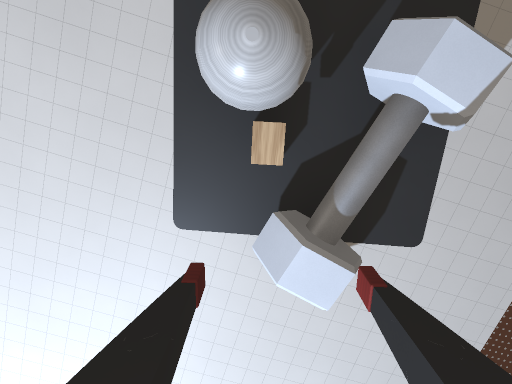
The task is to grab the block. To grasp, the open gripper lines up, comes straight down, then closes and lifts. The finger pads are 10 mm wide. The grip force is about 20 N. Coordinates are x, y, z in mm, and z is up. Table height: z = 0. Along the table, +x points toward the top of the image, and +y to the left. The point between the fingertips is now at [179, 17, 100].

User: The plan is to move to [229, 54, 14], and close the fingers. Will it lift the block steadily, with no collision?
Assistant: No
